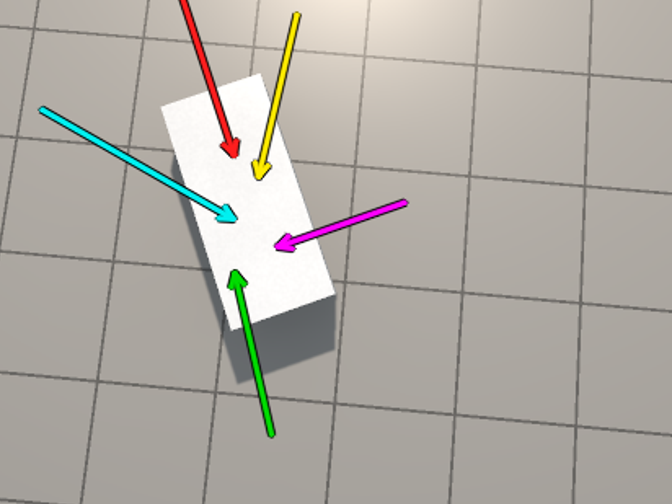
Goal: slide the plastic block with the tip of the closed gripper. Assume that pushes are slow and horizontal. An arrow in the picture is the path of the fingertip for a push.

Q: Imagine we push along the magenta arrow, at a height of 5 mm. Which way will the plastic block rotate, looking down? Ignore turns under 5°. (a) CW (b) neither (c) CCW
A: a

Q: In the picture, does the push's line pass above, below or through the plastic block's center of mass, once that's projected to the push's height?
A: Below it
